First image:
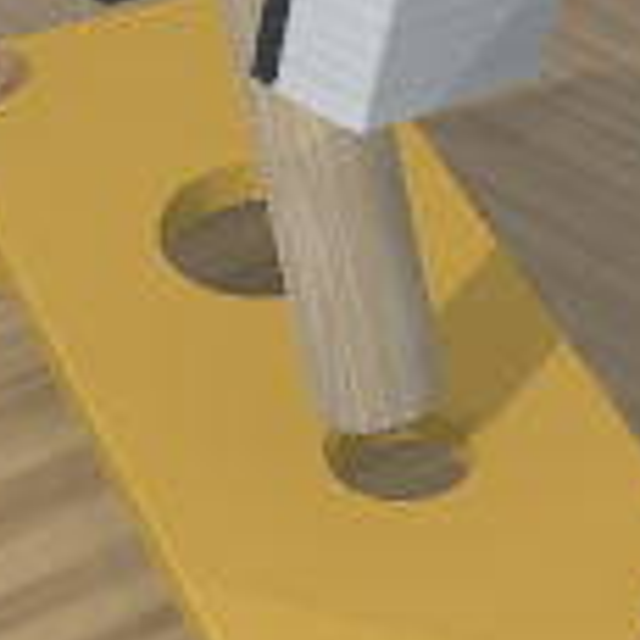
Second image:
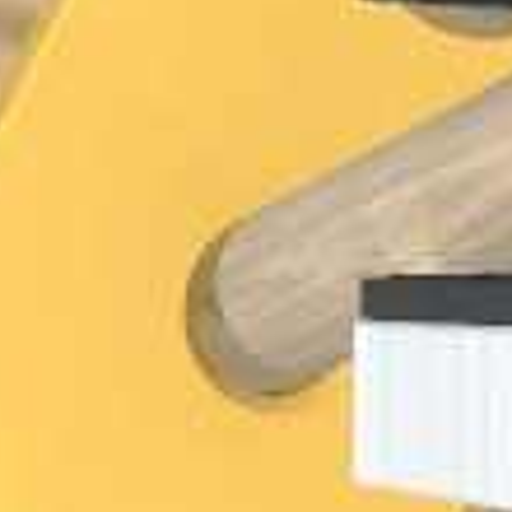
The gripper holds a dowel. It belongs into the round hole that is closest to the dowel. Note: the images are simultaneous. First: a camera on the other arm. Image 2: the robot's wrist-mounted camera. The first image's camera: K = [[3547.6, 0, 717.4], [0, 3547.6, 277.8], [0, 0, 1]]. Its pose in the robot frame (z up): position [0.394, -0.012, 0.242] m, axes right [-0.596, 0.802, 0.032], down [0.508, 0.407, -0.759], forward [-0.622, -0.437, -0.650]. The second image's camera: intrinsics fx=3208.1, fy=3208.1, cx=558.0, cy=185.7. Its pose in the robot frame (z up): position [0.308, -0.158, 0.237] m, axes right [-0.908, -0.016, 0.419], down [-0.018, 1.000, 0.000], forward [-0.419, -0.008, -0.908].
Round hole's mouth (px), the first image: (404, 445)
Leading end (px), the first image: (382, 407)
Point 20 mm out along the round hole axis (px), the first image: (397, 255)
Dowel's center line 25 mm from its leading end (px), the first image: (326, 143)
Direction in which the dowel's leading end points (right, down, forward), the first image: [0.12, 0.82, 0.56]
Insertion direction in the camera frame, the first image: [-0.03, 0.76, 0.65]
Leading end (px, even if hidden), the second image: (291, 290)
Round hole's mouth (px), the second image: (281, 311)
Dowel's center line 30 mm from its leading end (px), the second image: (481, 203)
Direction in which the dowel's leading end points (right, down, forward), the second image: [-0.41, 0.18, 0.89]
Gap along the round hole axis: 3.8 mm
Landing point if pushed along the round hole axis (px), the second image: (270, 288)
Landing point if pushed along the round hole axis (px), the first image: (383, 443)

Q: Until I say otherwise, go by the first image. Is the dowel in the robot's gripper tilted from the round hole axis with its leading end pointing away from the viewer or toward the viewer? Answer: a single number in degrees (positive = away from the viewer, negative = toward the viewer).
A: -7

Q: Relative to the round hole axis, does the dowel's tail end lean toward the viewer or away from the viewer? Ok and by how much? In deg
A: Away, 7 deg
